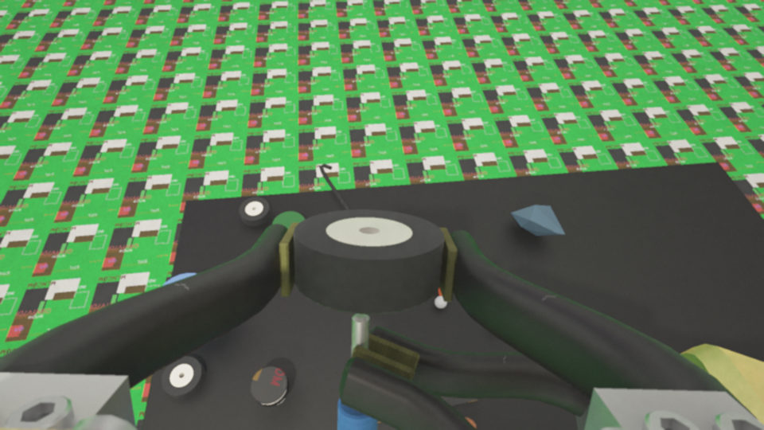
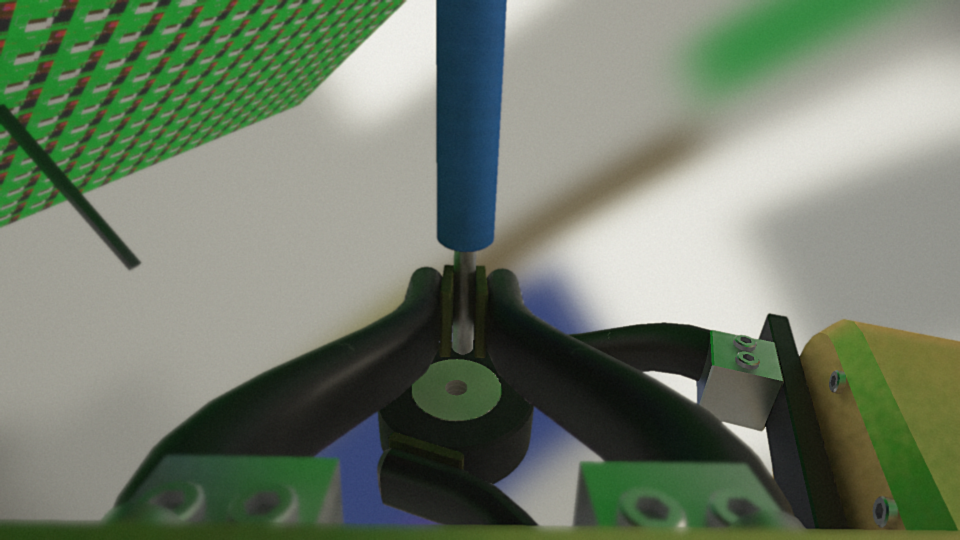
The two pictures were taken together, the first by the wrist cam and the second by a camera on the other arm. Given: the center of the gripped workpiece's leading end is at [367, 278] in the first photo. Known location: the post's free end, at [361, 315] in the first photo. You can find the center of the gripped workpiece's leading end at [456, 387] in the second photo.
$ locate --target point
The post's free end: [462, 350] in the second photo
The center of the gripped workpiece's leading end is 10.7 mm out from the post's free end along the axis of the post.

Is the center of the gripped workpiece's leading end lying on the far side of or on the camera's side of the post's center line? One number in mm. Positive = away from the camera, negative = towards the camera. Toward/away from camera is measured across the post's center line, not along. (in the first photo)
1

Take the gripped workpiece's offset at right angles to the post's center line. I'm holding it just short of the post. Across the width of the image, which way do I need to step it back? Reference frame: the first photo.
To the left.

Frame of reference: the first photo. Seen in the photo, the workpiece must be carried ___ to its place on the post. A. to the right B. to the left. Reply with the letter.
B
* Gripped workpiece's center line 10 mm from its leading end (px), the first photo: [368, 244]
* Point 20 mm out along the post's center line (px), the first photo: [363, 247]
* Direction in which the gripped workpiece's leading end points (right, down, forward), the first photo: [-0.04, 0.95, 0.30]
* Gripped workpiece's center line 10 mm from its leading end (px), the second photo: [455, 417]
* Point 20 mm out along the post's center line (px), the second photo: [461, 412]
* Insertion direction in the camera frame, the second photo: [0.03, -0.87, -0.50]
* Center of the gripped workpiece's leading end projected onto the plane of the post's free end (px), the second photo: [457, 353]
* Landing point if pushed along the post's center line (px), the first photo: [366, 313]

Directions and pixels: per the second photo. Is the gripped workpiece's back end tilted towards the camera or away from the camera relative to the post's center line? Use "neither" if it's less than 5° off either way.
neither

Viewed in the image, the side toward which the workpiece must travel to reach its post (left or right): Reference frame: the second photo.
Right

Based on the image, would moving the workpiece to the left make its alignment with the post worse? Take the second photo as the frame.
Yes
